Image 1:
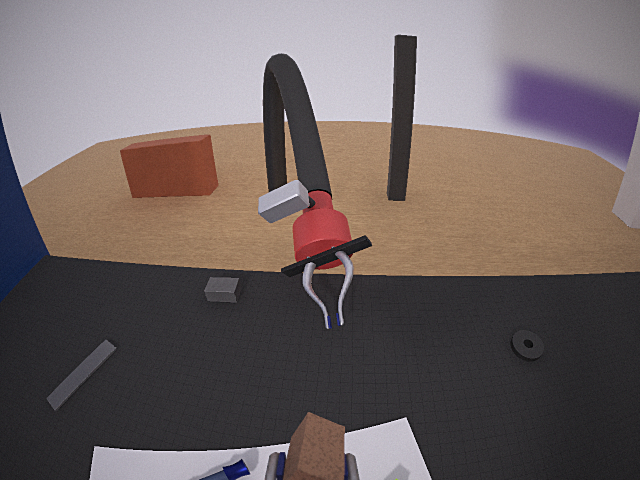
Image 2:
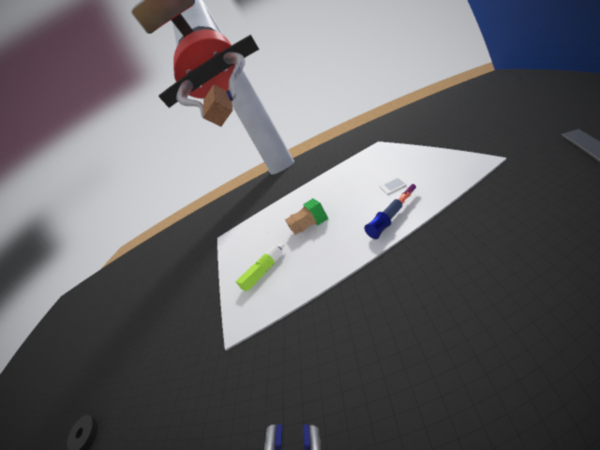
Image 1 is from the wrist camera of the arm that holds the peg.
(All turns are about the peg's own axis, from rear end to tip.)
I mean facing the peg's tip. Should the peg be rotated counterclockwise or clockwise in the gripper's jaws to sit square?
clockwise
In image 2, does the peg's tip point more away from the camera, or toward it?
toward
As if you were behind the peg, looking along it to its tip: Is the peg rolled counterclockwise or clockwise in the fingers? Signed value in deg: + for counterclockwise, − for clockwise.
-26
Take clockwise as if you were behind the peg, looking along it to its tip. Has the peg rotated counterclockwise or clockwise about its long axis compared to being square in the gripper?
clockwise
